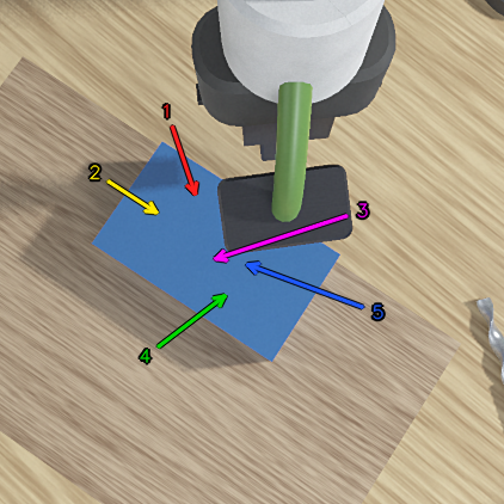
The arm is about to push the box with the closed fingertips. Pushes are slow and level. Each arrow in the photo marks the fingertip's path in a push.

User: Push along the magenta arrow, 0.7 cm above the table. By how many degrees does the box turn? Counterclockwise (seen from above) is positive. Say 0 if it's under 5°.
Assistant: -15
